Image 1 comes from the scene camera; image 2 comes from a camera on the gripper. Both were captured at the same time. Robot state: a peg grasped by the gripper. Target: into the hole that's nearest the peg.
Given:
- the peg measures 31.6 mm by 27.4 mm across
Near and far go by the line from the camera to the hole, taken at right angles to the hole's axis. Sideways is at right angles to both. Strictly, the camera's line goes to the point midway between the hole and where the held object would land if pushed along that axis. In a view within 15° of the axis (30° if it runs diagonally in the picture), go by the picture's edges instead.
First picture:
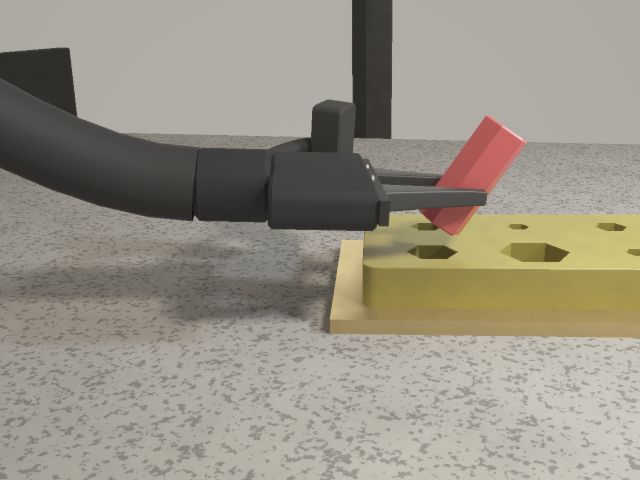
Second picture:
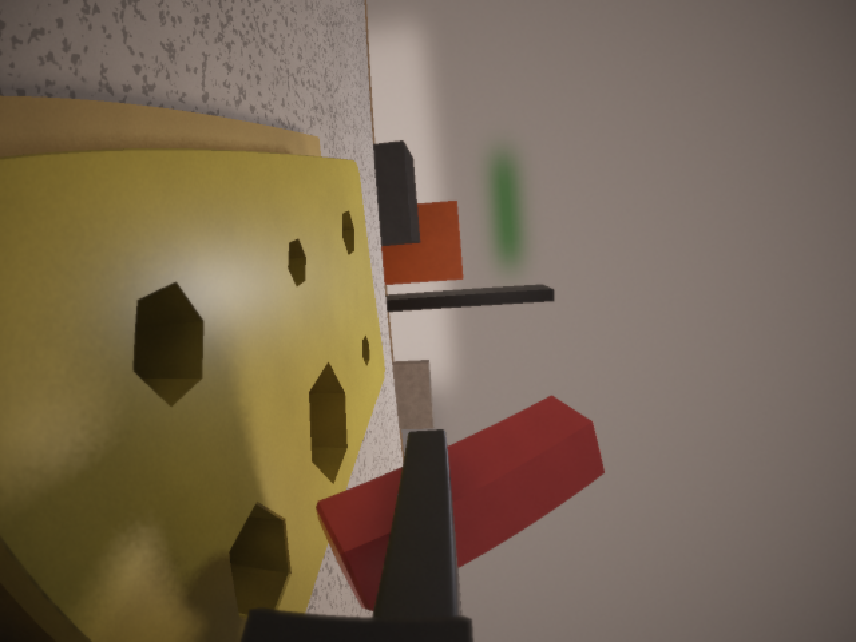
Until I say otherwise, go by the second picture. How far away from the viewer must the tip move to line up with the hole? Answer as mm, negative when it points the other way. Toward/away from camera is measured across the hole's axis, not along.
-1
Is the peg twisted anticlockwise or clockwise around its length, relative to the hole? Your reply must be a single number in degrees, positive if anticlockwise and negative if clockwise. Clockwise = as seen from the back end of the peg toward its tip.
6
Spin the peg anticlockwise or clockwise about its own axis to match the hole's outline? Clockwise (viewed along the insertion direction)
Clockwise
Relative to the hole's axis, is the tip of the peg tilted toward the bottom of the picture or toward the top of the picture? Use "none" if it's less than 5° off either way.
Down
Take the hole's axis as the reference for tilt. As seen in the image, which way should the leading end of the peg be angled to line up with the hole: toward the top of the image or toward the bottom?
top
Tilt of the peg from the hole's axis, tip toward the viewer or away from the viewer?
Toward
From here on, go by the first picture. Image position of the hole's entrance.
(432, 251)
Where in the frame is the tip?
(438, 223)
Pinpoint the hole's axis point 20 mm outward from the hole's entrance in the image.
(433, 221)
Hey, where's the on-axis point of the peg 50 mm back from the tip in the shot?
(485, 158)
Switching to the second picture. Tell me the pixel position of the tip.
(339, 560)
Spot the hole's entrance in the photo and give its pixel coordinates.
(264, 565)
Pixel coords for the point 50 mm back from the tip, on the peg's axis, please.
(511, 476)
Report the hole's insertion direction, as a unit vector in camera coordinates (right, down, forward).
[-0.99, 0.06, 0.10]
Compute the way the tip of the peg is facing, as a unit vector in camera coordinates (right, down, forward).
[-0.86, 0.27, -0.43]
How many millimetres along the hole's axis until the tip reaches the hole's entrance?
19 mm
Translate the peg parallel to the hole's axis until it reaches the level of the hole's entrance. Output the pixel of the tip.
(267, 553)
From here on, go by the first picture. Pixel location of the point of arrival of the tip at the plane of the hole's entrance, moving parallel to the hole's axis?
(437, 251)
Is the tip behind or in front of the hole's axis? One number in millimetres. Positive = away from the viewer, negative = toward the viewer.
1
